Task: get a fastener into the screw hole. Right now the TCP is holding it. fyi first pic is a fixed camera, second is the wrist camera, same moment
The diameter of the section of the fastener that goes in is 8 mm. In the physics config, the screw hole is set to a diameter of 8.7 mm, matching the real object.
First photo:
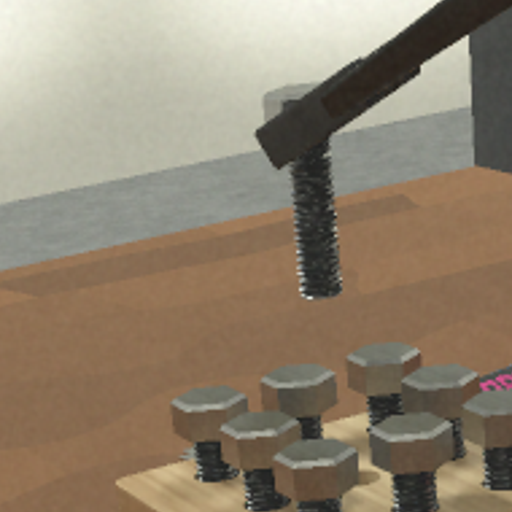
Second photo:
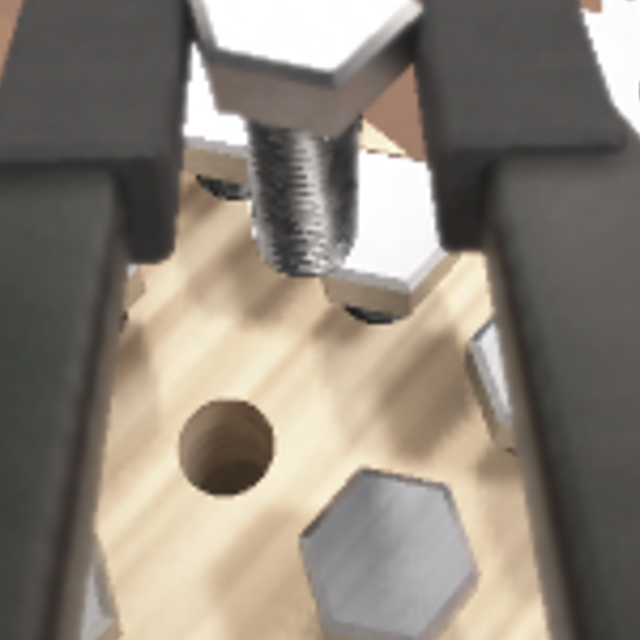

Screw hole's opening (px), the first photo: [357, 478]
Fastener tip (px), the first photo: [321, 294]
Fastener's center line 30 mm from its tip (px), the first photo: [306, 121]
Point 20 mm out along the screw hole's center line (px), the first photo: [348, 371]
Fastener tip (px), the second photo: [305, 231]
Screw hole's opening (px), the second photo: [226, 446]
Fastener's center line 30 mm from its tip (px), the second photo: [300, 25]
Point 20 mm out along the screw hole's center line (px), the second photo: [210, 373]
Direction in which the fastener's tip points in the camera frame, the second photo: [-0.03, 0.57, 0.82]
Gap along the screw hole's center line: 31.7 mm
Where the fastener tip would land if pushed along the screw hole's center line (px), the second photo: [312, 370]
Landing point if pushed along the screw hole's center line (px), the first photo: [335, 463]

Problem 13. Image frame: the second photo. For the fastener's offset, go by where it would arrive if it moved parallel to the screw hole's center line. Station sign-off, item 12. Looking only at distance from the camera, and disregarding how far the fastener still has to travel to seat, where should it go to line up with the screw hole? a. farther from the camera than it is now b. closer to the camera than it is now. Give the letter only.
b

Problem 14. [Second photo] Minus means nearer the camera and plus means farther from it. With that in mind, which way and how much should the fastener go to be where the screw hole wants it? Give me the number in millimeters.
-5.6 mm
